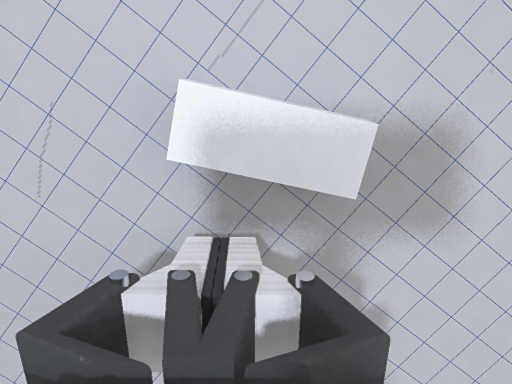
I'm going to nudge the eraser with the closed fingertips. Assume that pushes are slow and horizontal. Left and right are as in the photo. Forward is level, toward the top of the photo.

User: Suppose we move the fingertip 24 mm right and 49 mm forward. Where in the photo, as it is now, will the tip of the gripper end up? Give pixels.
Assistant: (301, 115)

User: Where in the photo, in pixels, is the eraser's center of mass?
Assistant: (270, 138)

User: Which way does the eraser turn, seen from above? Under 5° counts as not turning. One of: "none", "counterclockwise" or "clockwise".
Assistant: counterclockwise

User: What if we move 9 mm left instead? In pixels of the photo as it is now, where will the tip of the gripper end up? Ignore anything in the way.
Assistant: (193, 270)
